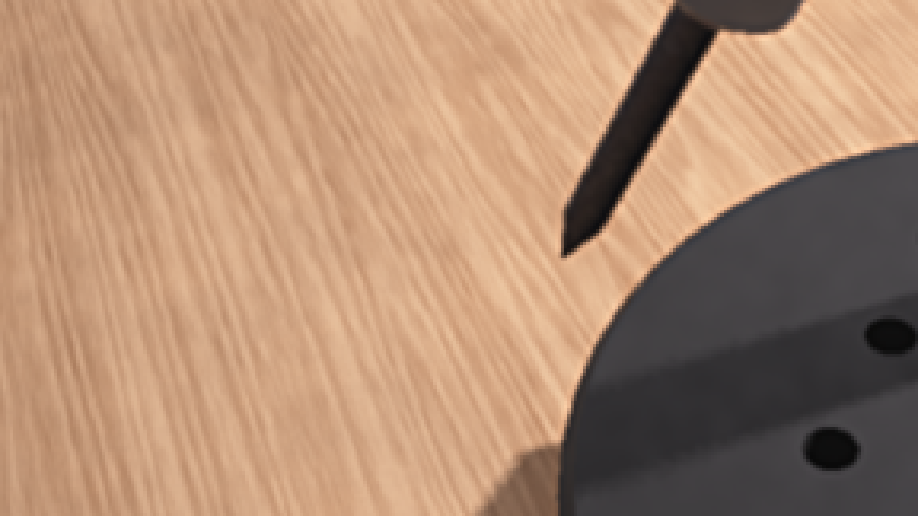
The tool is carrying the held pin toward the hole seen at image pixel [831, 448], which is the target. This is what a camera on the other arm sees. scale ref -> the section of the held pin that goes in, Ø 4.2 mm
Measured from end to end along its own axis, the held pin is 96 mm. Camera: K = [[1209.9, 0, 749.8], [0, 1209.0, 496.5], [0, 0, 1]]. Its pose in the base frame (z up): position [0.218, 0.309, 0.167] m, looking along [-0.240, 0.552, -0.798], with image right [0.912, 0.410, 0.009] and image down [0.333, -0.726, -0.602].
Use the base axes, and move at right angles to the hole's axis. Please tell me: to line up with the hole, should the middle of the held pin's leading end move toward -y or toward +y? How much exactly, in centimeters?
+y, 0.39 cm
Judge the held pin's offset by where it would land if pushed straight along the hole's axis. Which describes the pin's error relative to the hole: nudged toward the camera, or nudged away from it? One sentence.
It's nudged away from the camera.
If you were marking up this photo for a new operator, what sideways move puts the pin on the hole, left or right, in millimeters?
Right, 27.1 mm
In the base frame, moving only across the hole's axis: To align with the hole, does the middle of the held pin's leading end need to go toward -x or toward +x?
+x
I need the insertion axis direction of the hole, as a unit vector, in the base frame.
[0.00, 0.00, -1.00]
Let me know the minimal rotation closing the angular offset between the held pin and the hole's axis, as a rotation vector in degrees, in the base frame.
[3, -27, 0]
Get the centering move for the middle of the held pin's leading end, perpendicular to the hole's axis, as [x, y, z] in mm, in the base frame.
[28.4, 3.9, 0.0]
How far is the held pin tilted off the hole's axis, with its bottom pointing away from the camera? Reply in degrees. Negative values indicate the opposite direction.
11
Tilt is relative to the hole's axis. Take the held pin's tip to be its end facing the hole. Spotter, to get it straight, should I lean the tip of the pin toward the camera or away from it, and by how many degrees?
Toward the camera, 11°
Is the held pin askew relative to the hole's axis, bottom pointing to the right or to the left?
left
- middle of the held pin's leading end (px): (563, 256)
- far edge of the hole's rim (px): (828, 426)
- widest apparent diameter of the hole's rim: 58 px
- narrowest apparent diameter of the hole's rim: 45 px
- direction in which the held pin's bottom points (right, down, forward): [-0.44, 0.42, 0.79]
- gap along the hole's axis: 1.99 cm
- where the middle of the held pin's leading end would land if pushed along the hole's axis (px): (583, 391)
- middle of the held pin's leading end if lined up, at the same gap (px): (844, 316)
